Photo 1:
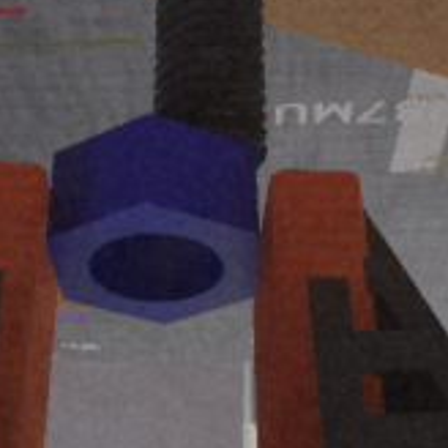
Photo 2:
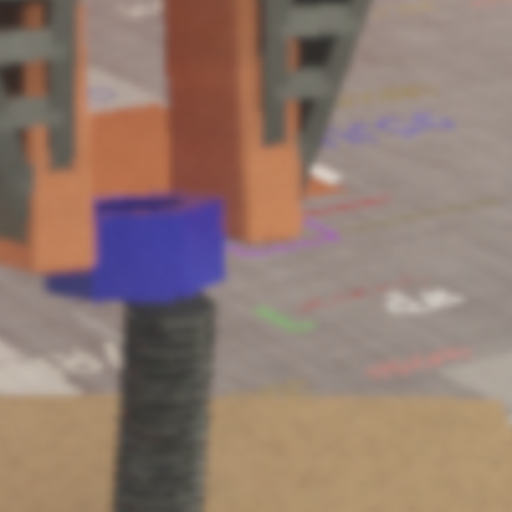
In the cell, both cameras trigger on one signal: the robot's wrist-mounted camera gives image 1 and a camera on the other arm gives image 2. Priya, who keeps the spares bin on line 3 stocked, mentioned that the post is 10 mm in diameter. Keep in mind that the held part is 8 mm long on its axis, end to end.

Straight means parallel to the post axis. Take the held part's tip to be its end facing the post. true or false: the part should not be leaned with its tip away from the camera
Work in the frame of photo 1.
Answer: true

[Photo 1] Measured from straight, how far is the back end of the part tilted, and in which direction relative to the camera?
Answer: 12.7°, toward the camera
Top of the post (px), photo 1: (209, 159)
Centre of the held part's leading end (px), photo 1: (158, 181)
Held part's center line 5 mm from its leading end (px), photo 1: (157, 232)
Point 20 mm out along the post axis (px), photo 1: (206, 396)
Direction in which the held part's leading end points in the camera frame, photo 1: [0.03, -0.74, 0.67]
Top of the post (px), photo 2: (170, 302)
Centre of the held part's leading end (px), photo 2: (135, 288)
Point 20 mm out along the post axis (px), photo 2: (182, 113)
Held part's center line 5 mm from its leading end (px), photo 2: (133, 238)
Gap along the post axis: 2.1 mm
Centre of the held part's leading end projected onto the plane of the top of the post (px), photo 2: (134, 307)
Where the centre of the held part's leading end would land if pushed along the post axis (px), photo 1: (159, 158)

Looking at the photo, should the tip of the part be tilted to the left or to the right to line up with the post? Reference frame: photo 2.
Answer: To the left.

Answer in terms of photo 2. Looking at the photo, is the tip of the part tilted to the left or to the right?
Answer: To the right.

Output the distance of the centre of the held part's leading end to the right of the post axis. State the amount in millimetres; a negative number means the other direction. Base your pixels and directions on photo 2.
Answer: -3.6

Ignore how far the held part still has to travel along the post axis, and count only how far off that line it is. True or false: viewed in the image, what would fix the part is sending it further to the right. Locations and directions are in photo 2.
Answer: True

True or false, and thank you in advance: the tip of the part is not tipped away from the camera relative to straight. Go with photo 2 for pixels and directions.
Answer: True

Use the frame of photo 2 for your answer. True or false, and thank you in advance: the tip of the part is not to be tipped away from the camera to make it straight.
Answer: False
